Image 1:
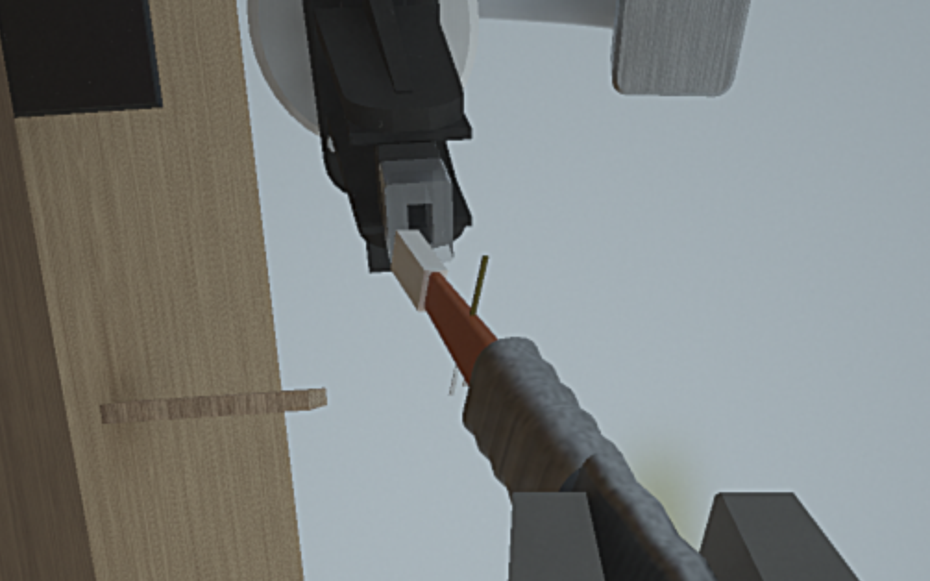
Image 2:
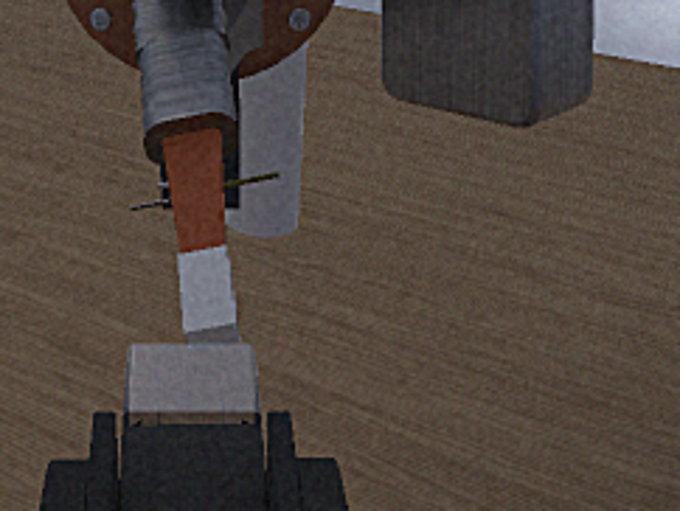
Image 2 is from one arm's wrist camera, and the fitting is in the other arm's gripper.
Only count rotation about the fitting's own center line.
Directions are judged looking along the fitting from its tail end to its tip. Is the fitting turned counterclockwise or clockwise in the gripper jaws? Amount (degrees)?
Clockwise, 13 degrees
